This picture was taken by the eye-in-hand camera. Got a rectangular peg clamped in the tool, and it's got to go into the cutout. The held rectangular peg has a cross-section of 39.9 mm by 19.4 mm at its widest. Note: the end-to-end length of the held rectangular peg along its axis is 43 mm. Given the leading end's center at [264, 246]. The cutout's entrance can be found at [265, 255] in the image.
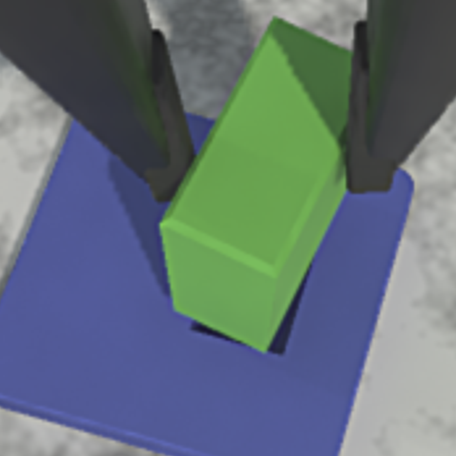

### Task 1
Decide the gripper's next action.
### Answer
Tilt the rectangular peg's upper end 3.9° to the left and 3.8° away from the viewer, pivoting on its leading end. Turn it 8.8° anticlockwise, as seen from its upper end. Shift the rectangular peg 2.2 mm away from the viewer. Then slide it straight in.
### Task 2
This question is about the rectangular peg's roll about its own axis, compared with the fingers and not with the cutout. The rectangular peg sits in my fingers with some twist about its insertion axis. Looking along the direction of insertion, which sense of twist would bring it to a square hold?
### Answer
Counterclockwise
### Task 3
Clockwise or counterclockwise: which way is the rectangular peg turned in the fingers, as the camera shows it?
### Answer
clockwise
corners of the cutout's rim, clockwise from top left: [247, 160], [337, 183], [283, 355], [189, 329]
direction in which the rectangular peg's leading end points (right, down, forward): [-0.08, 0.21, 0.97]
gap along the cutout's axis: 8.5 mm
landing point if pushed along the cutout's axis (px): [265, 264]
